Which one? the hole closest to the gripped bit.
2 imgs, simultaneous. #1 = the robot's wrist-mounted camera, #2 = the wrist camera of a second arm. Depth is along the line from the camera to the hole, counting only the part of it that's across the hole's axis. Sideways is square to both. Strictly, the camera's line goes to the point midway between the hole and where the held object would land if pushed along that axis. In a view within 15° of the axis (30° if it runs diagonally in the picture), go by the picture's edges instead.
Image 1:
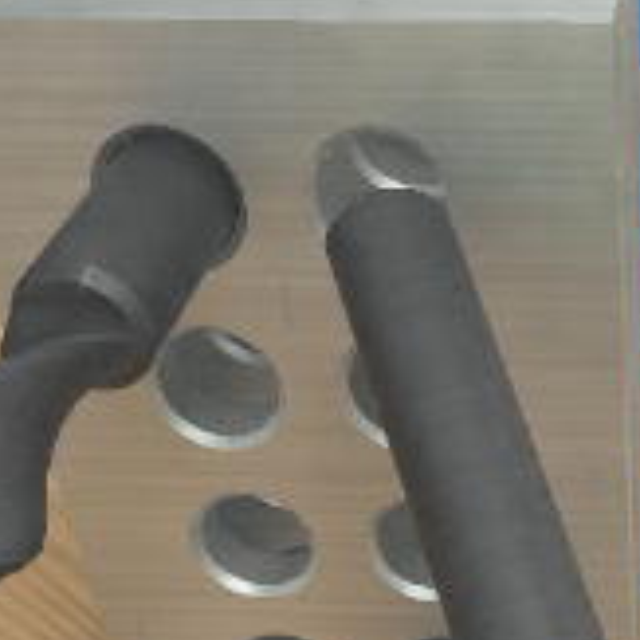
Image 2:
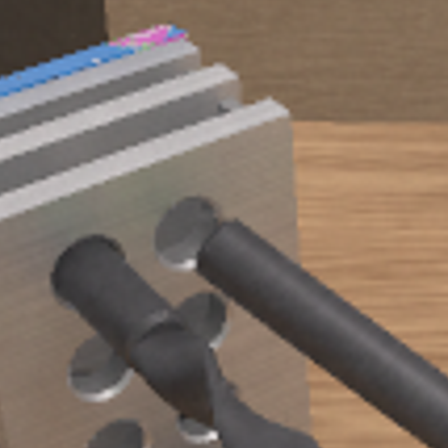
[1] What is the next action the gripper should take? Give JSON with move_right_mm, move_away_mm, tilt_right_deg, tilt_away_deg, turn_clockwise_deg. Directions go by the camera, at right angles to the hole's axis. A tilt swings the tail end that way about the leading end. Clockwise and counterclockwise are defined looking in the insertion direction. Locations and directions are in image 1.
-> {"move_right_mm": -1.2, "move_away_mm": 1.0, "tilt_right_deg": -31, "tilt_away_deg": -12, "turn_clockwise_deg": 0}
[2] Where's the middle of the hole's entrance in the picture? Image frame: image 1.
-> (380, 204)
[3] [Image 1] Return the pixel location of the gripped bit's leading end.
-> (385, 226)
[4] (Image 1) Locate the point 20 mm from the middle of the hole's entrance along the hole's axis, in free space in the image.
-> (334, 308)
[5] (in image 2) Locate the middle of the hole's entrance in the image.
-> (189, 233)
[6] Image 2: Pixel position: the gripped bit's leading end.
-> (212, 242)
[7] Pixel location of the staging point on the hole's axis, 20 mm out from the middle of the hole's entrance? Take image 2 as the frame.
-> (250, 287)
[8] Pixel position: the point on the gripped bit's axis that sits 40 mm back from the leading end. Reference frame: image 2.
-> (400, 384)
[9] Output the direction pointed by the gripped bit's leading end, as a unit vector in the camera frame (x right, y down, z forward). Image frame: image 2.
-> [-0.80, -0.58, 0.14]
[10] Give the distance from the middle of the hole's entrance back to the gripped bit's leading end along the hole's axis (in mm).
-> 5.2 mm
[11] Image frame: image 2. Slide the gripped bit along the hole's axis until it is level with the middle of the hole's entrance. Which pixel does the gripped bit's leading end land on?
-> (196, 229)
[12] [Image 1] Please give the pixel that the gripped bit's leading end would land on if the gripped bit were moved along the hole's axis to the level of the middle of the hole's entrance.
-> (395, 201)
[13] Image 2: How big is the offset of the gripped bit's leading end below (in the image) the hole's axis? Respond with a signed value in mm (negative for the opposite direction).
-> -1.4
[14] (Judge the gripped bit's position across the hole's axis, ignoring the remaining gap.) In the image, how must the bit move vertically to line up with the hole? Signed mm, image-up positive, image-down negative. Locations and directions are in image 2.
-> -1.4 mm
